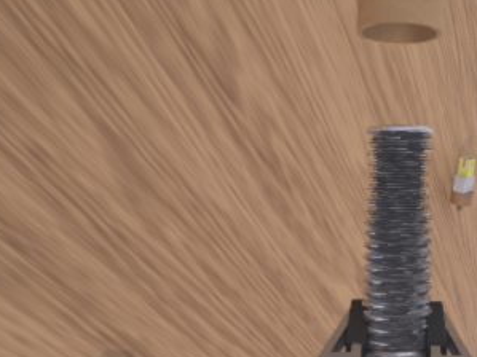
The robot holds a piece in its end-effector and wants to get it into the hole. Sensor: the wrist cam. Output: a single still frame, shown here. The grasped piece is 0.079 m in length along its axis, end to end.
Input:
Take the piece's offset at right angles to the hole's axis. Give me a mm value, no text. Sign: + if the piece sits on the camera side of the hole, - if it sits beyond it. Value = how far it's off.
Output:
-5.2
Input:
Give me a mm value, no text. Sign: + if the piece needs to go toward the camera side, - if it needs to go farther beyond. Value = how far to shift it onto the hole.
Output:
5.2
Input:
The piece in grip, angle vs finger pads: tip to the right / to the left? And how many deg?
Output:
0°
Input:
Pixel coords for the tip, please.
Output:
(399, 128)
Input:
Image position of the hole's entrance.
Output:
(399, 34)
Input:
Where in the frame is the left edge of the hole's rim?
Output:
(361, 33)
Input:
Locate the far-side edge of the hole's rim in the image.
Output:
(399, 43)
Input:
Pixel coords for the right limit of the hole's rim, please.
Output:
(437, 34)
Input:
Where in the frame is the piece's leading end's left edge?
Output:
(368, 127)
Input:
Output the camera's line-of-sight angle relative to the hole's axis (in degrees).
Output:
74°
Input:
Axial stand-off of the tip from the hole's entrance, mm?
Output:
26.2 mm
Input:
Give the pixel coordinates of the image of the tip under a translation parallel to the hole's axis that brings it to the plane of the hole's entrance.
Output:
(401, 38)
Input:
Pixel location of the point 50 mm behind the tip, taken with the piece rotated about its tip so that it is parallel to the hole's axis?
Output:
(396, 305)
